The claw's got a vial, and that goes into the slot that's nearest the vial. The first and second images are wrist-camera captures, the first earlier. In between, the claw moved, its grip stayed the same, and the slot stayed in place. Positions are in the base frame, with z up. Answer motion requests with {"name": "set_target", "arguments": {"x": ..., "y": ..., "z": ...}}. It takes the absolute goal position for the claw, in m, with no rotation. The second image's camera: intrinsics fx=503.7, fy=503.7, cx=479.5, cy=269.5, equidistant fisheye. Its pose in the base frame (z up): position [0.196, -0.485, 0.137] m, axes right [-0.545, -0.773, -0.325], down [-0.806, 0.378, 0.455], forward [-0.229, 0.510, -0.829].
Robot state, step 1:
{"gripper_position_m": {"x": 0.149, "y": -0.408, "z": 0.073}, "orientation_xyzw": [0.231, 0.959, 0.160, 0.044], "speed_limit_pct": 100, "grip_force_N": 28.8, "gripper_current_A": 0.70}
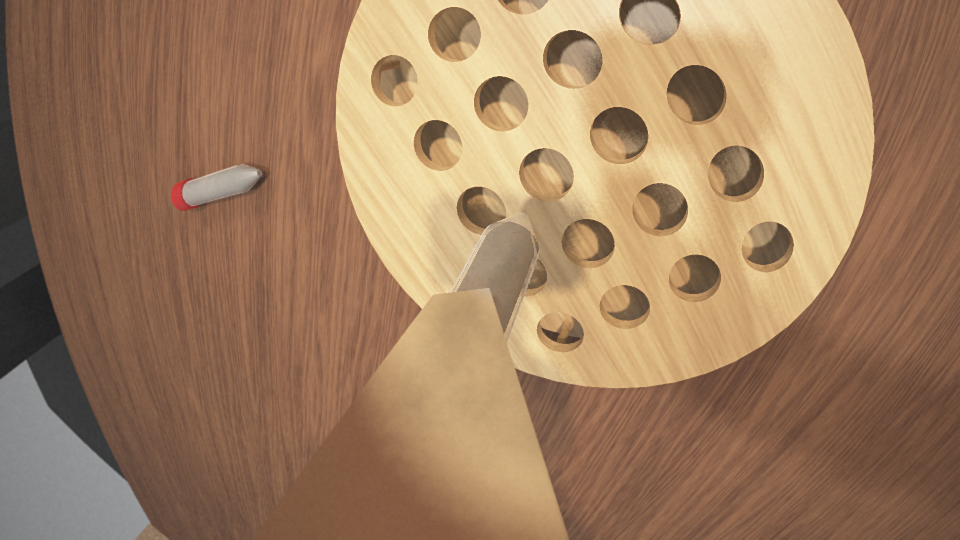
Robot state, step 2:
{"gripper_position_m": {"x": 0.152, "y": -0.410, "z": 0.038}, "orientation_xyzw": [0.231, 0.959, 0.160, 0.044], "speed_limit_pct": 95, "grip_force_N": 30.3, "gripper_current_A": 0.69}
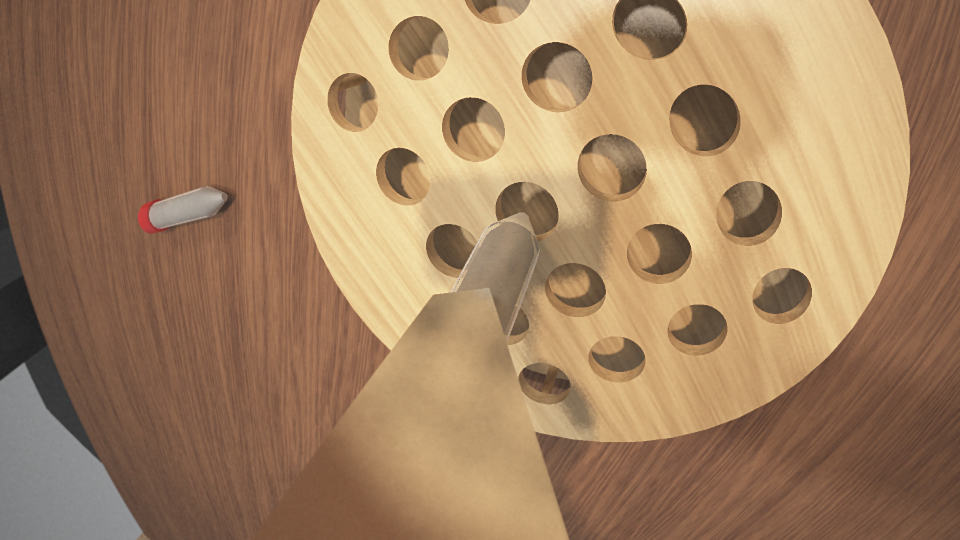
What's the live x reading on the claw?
0.152 m

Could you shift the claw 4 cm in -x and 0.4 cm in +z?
{"name": "set_target", "arguments": {"x": 0.112, "y": -0.410, "z": 0.042}}

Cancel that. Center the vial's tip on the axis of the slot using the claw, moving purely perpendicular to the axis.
{"name": "set_target", "arguments": {"x": 0.152, "y": -0.410, "z": 0.038}}

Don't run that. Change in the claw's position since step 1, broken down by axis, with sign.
{"x": 0.003, "y": -0.002, "z": -0.035}
